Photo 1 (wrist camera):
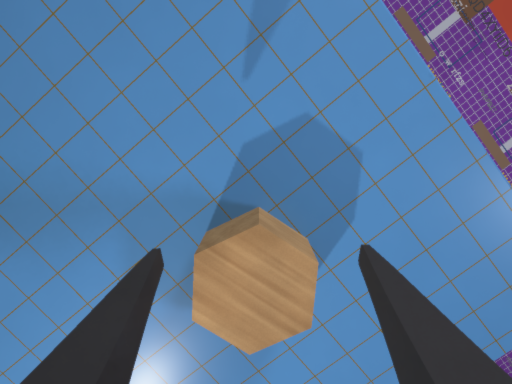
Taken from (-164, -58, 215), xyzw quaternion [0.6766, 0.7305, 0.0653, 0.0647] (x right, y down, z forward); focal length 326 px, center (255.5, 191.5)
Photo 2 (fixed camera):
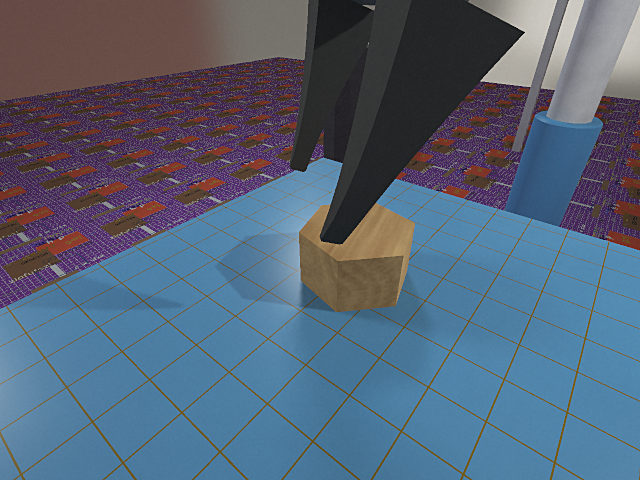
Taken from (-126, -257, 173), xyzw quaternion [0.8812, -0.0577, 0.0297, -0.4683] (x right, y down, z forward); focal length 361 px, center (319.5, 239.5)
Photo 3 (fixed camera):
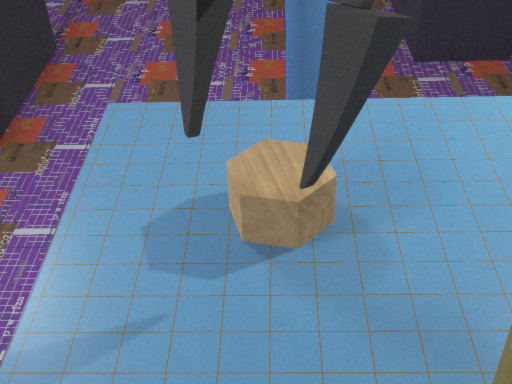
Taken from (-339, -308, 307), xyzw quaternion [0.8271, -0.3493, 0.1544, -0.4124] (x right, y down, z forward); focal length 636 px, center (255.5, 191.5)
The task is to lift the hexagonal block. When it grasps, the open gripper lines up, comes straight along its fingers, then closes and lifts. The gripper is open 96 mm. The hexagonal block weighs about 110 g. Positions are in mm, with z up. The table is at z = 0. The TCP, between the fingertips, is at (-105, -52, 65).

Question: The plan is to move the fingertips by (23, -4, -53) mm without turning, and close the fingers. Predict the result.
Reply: It's held firmly, and lifts cleanly.
